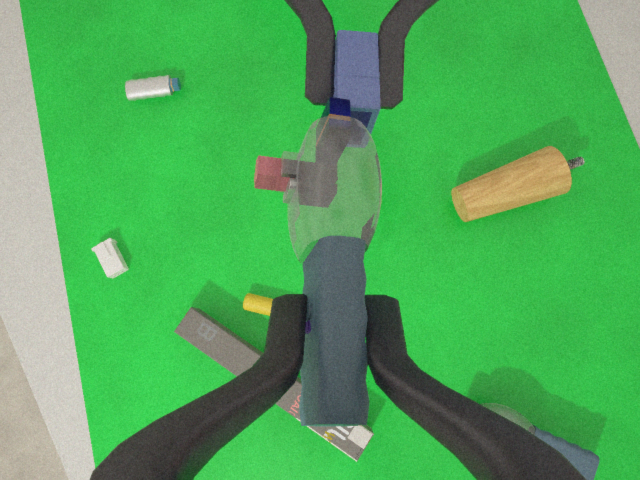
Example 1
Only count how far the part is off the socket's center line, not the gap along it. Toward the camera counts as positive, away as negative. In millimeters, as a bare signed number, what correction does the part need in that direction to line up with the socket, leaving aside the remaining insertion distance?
-7
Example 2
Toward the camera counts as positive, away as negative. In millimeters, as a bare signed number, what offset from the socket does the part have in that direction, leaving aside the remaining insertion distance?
7
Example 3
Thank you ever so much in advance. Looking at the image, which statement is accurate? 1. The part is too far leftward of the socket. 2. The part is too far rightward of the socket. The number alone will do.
1
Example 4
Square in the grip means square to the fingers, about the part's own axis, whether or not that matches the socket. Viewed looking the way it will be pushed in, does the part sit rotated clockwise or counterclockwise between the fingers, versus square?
clockwise
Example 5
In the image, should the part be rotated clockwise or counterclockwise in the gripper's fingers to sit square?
counterclockwise
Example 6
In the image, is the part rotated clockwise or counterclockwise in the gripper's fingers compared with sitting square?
clockwise
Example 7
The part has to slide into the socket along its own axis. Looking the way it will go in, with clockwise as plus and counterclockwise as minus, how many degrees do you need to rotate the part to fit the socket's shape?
-7°
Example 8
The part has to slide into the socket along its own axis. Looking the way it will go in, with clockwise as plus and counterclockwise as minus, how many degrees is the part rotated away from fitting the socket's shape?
+7°
